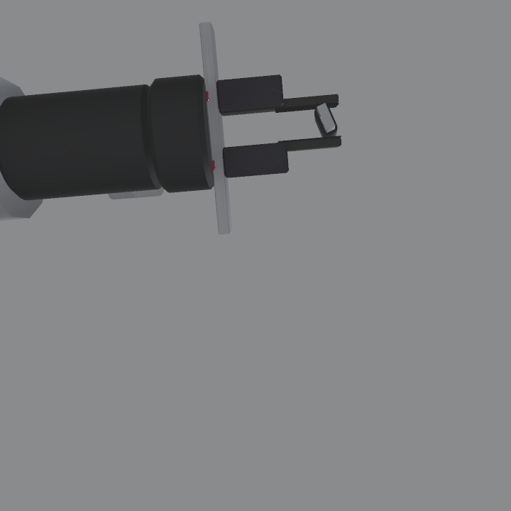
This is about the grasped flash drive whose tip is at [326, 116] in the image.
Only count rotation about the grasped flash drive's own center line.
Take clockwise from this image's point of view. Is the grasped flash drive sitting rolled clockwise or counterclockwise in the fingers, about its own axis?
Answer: Counterclockwise
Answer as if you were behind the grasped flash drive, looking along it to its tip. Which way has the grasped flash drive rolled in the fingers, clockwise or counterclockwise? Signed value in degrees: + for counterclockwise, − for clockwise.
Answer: -20
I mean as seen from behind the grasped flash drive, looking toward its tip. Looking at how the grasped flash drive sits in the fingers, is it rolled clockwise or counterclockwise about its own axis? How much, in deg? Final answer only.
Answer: 20 deg clockwise
